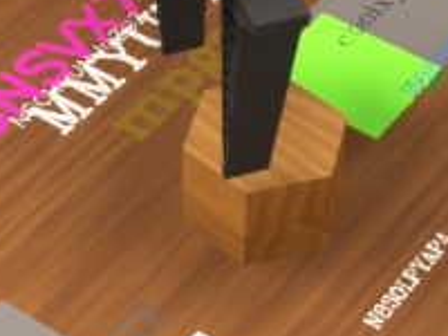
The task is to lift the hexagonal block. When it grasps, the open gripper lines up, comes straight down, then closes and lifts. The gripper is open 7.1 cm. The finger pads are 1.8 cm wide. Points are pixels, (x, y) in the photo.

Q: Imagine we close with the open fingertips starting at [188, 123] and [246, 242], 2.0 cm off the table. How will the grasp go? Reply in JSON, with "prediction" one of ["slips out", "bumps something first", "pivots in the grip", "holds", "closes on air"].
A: {"prediction": "holds"}
